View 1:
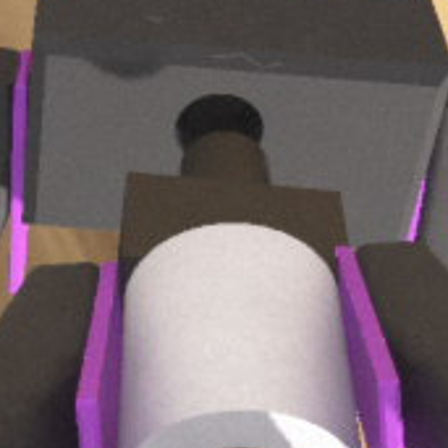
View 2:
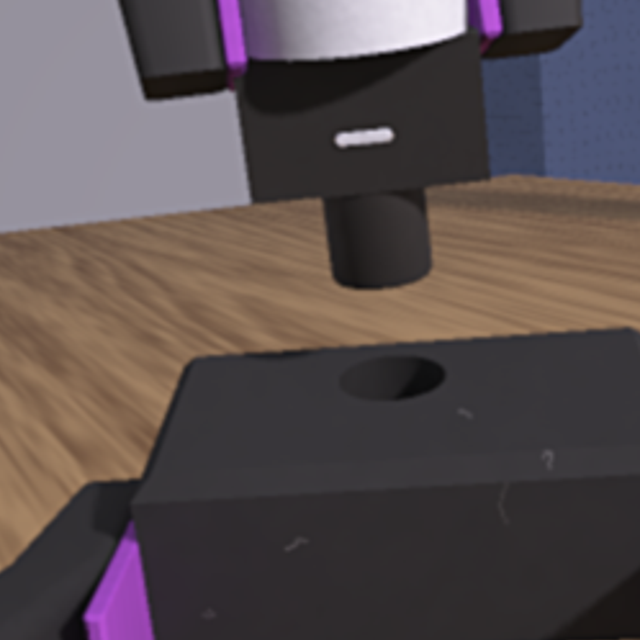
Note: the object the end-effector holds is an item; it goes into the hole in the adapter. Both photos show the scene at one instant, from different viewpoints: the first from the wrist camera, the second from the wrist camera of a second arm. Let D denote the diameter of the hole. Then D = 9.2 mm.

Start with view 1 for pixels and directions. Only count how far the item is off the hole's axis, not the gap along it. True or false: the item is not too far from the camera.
True
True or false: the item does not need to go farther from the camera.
False
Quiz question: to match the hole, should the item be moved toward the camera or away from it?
Away from it
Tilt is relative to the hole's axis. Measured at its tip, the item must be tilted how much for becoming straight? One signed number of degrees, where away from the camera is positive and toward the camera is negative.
-2°
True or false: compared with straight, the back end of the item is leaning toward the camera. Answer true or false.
true
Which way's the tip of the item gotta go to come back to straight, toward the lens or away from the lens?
Toward
